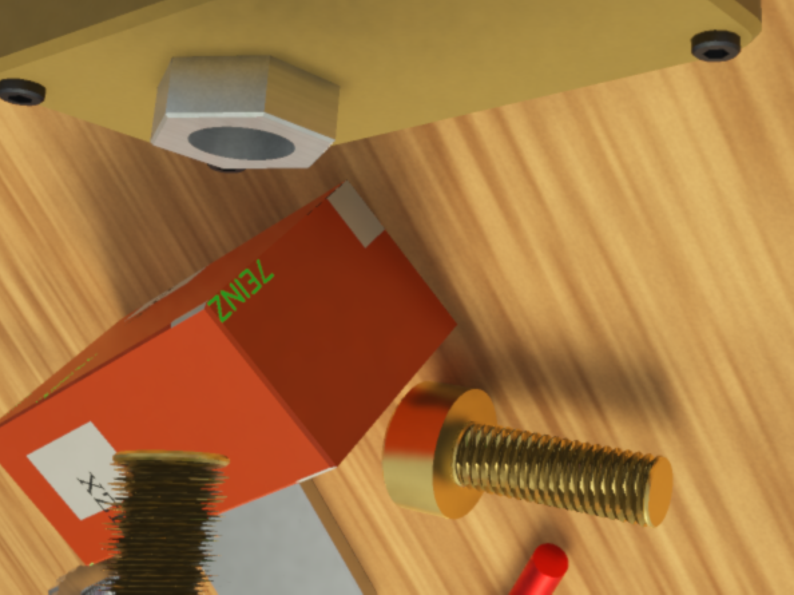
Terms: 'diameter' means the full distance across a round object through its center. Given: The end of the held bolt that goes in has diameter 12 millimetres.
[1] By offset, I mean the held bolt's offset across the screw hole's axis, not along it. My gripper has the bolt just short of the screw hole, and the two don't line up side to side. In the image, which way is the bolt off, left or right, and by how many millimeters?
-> Left, 4 mm

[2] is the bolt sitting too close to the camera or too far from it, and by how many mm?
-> too close to the camera, 15 mm
